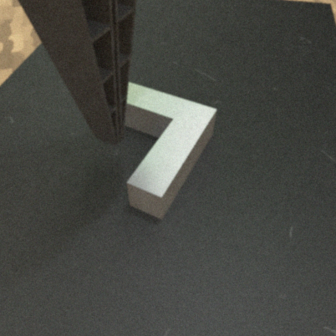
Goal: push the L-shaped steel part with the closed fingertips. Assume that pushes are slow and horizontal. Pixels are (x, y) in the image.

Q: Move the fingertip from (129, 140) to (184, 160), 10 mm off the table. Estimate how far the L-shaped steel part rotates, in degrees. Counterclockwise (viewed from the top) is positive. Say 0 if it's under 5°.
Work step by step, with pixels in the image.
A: In the image, it goes mostly right.
The center of mass is at (161, 134).
The push's line passes below the center of mass.
Pushing right, below the center of mass, turns it counterclockwise.
Answer: 13
